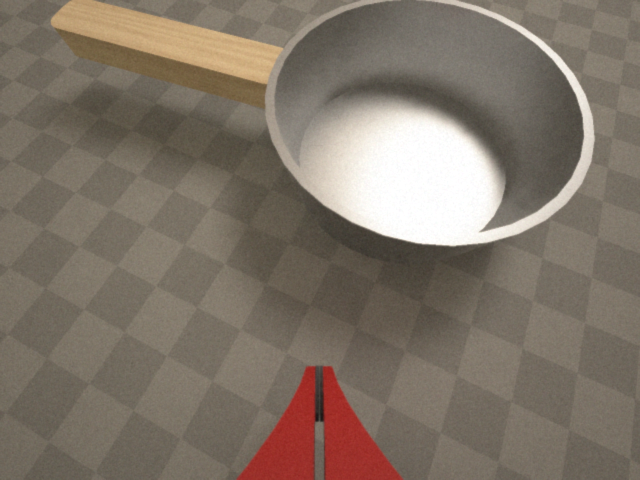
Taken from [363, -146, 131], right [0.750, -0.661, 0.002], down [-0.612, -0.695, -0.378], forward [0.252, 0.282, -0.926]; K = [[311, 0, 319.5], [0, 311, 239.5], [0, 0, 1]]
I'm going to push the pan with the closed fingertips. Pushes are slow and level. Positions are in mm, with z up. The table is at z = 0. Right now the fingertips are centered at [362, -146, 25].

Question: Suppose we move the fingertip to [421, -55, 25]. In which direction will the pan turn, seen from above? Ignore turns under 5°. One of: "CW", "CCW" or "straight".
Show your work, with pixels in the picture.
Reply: The push goes from [319, 370] to [282, 107].
In the picture, it goes mostly up.
The center of mass is at [387, 136]. Projected to the push's height, it's at [392, 121].
The push's line passes left of the center of mass.
Pushing up, left of the center of mass, turns it clockwise.
Answer: CW
